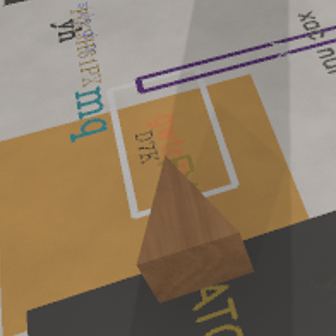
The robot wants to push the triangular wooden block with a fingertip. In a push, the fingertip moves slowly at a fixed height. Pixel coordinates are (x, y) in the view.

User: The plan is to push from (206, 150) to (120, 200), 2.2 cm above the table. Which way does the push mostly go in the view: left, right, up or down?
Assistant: left

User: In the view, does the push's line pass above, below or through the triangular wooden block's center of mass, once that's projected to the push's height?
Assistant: Above it

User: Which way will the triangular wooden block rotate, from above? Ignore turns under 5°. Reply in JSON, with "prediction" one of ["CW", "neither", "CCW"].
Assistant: {"prediction": "CCW"}
